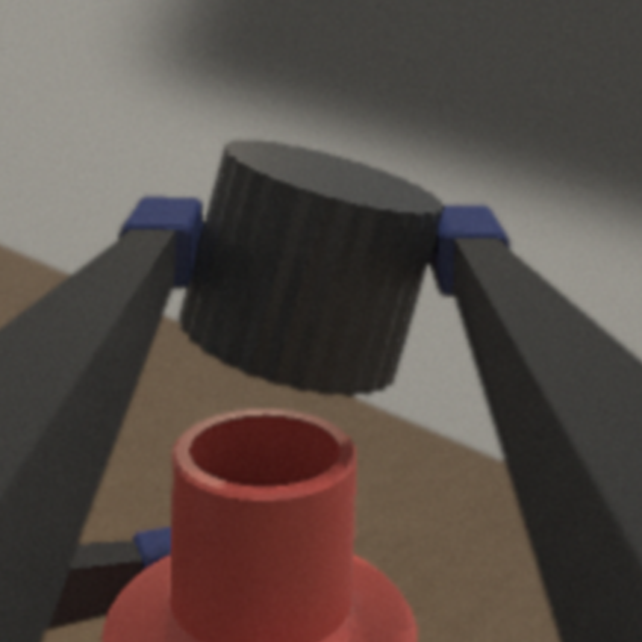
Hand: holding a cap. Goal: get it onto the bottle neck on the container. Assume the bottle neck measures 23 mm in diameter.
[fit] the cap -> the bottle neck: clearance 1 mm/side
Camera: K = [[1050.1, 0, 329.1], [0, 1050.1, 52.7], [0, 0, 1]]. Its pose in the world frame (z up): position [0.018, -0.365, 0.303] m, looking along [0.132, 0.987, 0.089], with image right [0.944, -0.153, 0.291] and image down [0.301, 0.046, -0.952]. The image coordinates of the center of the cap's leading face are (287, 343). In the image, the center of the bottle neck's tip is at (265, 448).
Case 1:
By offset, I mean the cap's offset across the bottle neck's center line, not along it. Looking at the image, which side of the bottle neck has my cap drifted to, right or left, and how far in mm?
Right, 3 mm
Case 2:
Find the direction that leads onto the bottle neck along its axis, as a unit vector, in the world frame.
[0.29, 0.15, -0.95]
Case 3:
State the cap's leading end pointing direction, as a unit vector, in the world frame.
[0.05, 0.16, -0.99]
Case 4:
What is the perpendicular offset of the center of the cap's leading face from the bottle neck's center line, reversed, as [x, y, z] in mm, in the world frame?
[-3.0, -9.1, -2.4]
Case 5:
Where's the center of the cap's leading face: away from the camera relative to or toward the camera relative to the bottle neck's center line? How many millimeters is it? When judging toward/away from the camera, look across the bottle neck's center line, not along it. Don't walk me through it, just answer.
Away, 10 mm
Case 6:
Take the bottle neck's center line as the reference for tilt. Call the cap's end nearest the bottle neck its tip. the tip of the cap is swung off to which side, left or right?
left
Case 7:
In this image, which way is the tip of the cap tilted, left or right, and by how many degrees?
Left, 14 degrees
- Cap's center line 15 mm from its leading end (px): (317, 236)
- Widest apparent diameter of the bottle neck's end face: 177 px
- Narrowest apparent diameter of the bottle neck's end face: 85 px
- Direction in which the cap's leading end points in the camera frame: [-0.27, 0.96, 0.07]
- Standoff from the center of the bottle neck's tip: 10 mm
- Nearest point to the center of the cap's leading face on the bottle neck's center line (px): (266, 372)
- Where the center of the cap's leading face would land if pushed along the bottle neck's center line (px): (285, 414)
